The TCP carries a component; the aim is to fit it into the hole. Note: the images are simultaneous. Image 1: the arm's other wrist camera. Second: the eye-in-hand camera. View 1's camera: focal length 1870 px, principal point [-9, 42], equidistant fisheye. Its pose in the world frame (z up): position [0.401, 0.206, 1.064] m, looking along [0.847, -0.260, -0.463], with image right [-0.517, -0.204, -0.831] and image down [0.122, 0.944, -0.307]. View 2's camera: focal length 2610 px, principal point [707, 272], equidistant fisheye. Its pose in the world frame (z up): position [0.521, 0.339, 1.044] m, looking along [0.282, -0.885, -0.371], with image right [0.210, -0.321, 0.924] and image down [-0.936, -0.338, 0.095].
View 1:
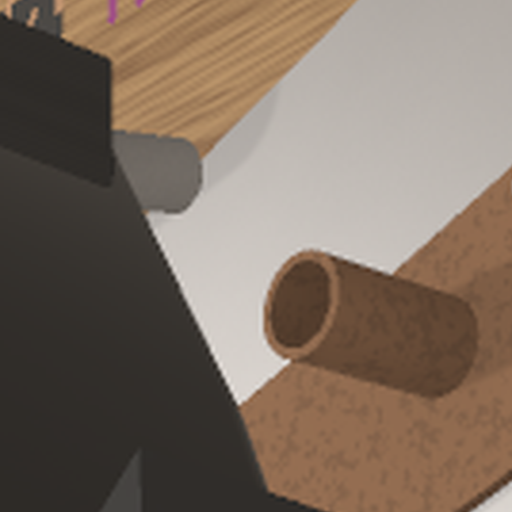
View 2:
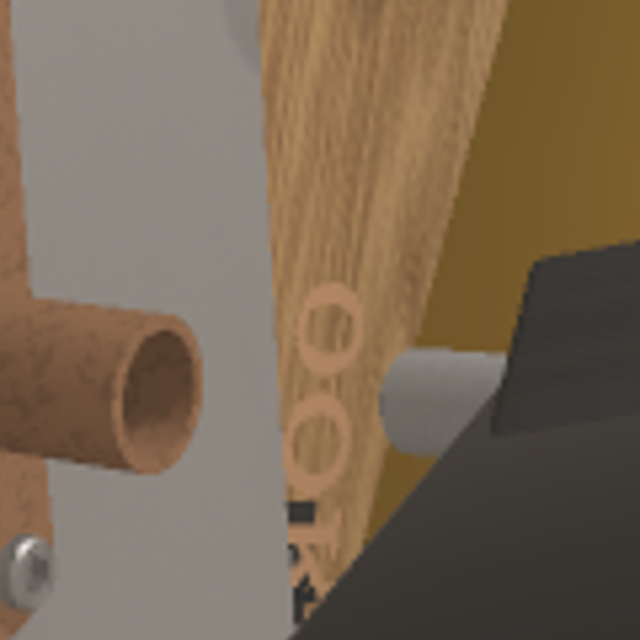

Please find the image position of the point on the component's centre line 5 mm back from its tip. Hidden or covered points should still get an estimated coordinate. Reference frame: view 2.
[457, 405]
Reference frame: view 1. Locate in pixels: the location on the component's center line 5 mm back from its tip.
[146, 172]
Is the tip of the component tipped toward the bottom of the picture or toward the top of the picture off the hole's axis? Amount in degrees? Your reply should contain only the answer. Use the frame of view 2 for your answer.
Down, 2 degrees
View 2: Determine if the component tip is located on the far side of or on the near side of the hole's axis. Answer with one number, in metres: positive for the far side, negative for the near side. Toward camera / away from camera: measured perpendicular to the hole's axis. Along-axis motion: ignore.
0.0115
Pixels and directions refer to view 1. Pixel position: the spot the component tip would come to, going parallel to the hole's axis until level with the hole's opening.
[288, 212]
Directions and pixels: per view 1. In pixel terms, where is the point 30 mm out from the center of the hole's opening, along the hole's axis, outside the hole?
[80, 235]
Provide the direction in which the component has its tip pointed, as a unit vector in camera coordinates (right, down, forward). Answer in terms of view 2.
[-0.84, -0.05, 0.53]
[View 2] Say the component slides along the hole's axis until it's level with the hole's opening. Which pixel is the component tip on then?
[240, 378]
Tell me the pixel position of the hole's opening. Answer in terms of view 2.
[159, 394]
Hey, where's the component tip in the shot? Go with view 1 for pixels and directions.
[183, 176]
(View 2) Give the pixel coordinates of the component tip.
[406, 400]
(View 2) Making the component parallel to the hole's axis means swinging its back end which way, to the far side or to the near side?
Far side
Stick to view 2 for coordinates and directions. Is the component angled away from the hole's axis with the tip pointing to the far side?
Yes
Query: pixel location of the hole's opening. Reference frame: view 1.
[300, 304]
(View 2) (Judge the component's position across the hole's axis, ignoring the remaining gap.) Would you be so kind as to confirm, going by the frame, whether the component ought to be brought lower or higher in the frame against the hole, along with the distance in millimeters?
Lower, 2.2 mm
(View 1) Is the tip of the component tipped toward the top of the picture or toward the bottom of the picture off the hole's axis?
Up
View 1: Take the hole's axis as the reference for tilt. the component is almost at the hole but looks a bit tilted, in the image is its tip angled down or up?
its tip is angled up.
